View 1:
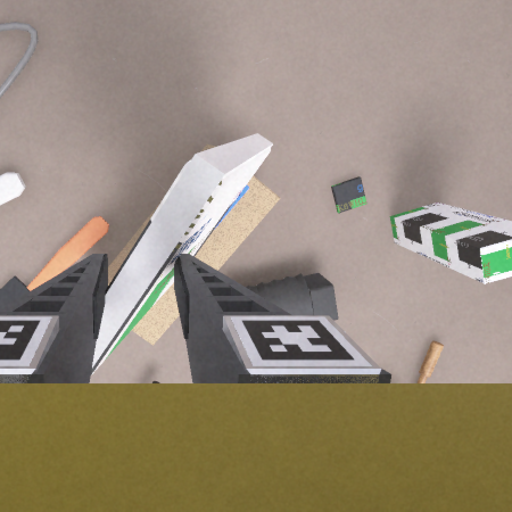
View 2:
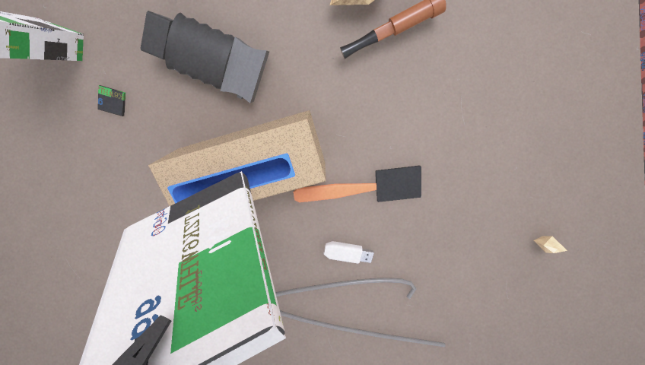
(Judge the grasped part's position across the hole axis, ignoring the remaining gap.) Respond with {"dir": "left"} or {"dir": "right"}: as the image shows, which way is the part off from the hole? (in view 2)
{"dir": "left"}
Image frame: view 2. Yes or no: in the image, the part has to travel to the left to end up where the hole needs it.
No
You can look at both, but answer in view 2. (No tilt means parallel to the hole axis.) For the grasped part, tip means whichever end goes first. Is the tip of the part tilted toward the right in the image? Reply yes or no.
no
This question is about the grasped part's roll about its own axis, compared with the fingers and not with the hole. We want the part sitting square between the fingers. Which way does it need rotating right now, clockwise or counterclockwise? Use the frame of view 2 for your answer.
It needs rotating counterclockwise, by 32°.
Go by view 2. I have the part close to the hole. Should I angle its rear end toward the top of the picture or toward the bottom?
Top
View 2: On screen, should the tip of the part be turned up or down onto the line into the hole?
down
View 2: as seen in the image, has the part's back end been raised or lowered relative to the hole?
it's been lowered.
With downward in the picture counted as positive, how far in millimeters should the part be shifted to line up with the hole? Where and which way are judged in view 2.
-10 mm
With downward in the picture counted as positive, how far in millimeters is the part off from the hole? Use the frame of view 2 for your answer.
+10 mm
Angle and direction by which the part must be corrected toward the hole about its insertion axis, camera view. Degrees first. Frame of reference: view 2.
6° clockwise
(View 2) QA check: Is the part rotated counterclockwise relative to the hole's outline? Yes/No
Yes
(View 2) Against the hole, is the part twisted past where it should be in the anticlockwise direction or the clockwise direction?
anticlockwise
